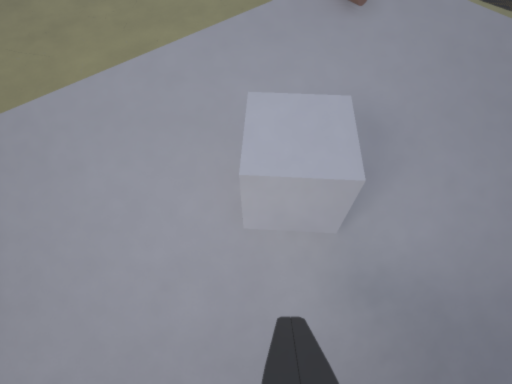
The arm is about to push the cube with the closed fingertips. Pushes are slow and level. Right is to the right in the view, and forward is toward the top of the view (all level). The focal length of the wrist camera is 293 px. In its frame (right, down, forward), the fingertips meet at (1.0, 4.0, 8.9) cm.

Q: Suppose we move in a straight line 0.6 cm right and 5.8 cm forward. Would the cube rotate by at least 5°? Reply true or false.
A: false
